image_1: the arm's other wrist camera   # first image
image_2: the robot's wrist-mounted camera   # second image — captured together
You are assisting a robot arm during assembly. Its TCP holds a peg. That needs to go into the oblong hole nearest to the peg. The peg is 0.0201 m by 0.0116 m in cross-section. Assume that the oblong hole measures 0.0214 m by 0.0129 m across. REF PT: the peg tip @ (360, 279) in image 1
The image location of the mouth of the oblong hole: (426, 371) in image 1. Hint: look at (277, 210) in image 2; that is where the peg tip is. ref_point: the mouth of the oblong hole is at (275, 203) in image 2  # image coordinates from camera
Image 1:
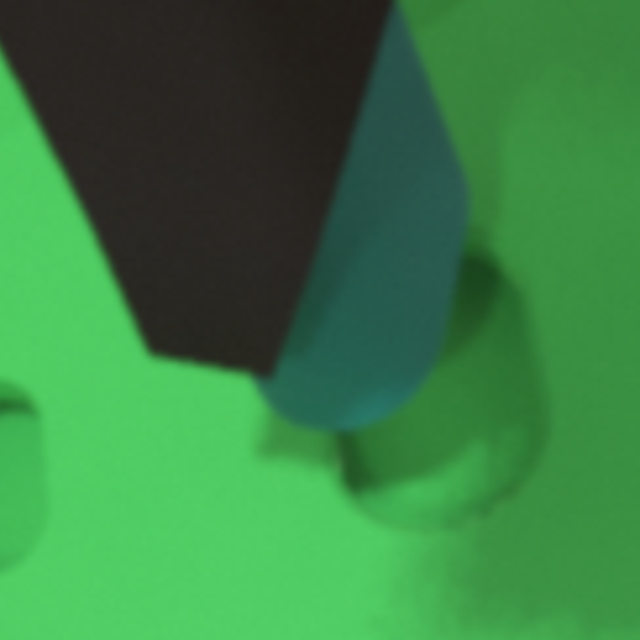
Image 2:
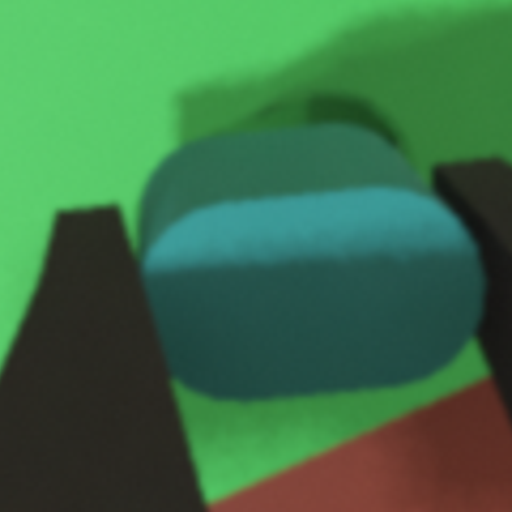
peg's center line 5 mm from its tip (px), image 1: (337, 230)
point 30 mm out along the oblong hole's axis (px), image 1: (325, 53)
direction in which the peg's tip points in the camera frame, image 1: [0.33, 0.32, 0.89]
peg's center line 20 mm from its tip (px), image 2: (296, 261)
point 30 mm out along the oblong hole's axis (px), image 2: (320, 305)
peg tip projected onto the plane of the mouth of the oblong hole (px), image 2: (264, 180)
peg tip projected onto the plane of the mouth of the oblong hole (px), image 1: (394, 379)

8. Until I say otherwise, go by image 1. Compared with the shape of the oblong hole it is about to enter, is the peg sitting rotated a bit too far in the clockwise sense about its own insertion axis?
Yes

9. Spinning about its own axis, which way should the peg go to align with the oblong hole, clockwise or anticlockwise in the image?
It should go anticlockwise.

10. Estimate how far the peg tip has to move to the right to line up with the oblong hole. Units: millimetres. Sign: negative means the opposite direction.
+2.0

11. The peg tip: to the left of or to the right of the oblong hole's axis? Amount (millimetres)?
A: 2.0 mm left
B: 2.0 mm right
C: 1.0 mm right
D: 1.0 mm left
A

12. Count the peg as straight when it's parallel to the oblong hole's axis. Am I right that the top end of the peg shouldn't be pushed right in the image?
No

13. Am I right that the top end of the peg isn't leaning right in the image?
Yes

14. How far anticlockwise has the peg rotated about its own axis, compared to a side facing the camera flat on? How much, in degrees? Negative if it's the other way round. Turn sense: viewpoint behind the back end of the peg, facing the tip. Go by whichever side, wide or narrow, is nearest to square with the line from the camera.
-32

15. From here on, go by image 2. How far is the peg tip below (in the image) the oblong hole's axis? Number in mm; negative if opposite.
-1.9

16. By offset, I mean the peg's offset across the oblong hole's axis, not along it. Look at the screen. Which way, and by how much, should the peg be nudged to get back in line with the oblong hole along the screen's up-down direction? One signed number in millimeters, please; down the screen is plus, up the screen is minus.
+1.9 mm
